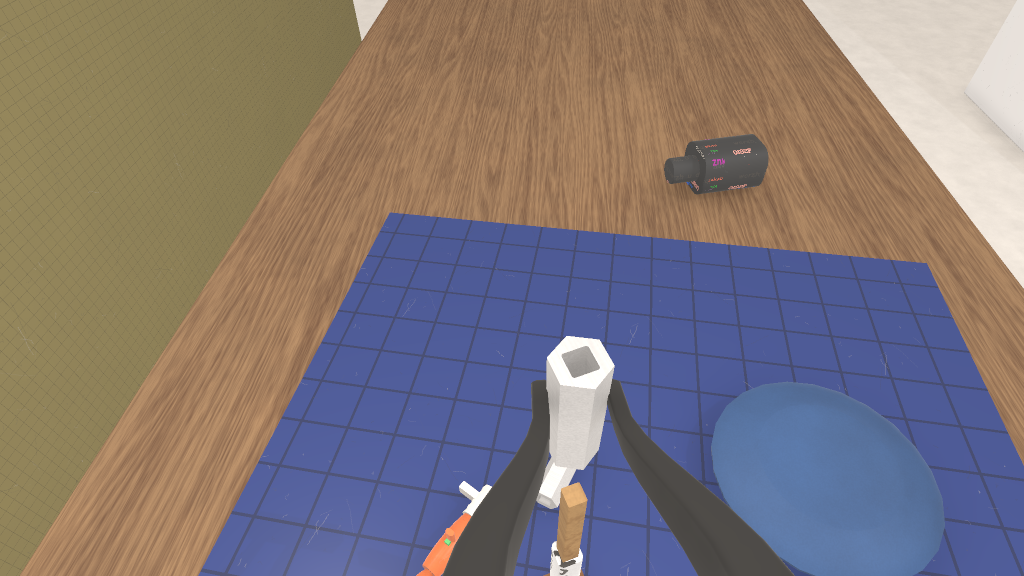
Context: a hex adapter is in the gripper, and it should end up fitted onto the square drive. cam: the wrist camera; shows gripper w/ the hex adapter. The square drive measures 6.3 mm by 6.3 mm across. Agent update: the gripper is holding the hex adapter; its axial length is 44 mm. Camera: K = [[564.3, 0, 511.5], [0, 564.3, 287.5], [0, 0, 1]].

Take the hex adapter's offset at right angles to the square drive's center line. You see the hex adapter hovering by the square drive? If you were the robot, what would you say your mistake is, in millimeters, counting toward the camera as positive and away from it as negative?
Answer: -3.6 mm
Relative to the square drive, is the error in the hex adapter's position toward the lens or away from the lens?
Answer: Away from the lens
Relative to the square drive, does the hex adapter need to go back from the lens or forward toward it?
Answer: Forward toward the lens, 3.6 mm.
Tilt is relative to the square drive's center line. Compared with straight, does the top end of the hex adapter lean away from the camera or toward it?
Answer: toward
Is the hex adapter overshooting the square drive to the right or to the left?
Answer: left
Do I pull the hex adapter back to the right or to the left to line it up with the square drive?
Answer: right
